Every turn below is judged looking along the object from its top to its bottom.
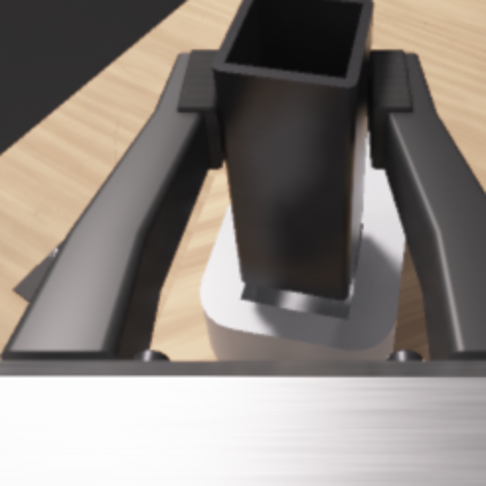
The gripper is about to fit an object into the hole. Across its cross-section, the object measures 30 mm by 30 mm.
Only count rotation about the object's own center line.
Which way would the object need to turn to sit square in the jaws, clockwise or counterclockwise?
counterclockwise
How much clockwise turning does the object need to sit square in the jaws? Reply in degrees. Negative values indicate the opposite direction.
-11
